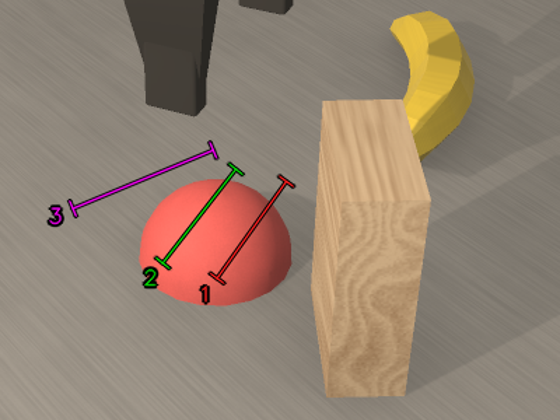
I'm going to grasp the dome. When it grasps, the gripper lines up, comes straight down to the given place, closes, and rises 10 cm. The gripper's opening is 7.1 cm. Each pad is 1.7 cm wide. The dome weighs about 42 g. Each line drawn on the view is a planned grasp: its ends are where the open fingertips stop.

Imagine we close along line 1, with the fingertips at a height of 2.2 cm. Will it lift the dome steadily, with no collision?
No.
